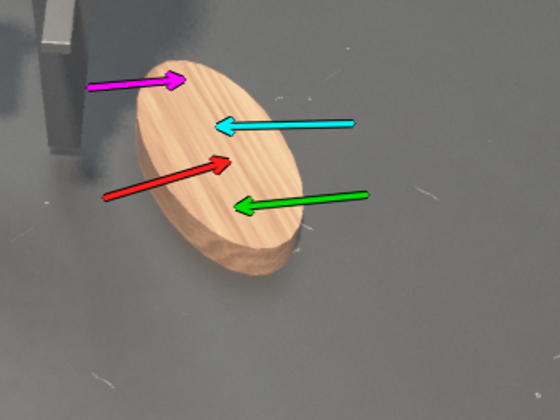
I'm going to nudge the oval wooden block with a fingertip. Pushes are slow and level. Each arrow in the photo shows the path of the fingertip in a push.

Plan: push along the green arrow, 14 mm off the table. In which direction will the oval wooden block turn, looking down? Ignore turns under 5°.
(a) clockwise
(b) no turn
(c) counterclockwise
a

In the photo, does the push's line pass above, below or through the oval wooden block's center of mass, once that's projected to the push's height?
Below it

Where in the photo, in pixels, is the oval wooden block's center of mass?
(216, 163)

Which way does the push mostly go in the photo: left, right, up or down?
left
